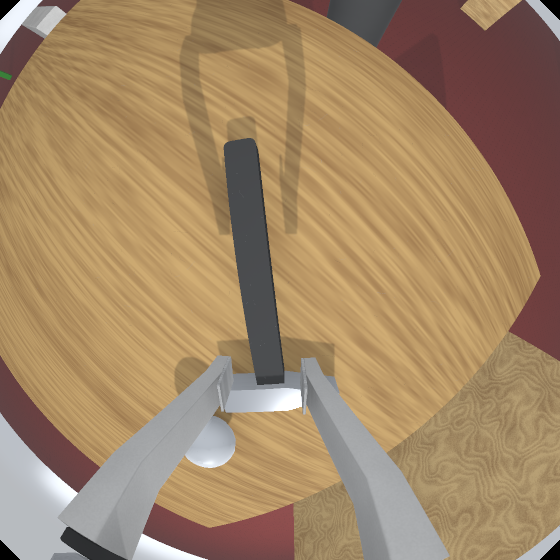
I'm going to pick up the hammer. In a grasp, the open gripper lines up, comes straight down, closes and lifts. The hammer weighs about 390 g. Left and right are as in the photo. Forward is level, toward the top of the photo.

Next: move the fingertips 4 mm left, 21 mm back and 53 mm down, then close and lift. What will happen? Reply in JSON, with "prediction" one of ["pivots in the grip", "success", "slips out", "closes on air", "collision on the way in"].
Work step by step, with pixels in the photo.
Open fingertips: [243, 355] and [291, 356]
Their height above the table: 5 mm
Way in: clear.
The fingers overlap it by 13 mm from their tips.
Width at the pads: 23 mm
Once gripped, the pads press on it head-on.
Weight: about 390 g
Center of mass: [267, 380], 20 mm horizontally from the middle of where it's gripped
The pads can hold that.
Answer: {"prediction": "success"}

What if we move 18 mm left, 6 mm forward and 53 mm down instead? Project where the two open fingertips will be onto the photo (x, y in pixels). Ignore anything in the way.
[222, 324] and [272, 325]

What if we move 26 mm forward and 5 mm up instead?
[226, 331] and [302, 332]

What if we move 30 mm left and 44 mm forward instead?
[174, 294] and [244, 296]

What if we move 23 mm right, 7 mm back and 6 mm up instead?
[271, 386] and [340, 384]

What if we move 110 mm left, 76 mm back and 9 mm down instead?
[126, 419] and [162, 428]

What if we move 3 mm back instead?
[232, 373] and [300, 374]

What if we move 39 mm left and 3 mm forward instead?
[171, 358] and [232, 364]
